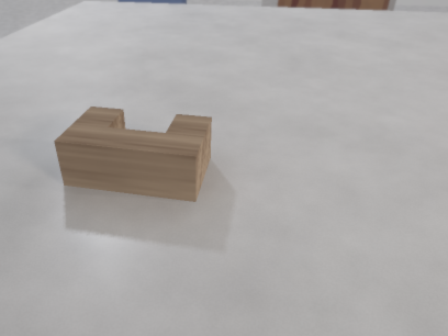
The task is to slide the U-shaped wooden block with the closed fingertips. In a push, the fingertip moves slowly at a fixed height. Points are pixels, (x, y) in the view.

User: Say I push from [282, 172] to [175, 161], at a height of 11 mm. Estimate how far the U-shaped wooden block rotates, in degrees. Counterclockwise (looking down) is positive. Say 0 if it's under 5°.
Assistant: 0
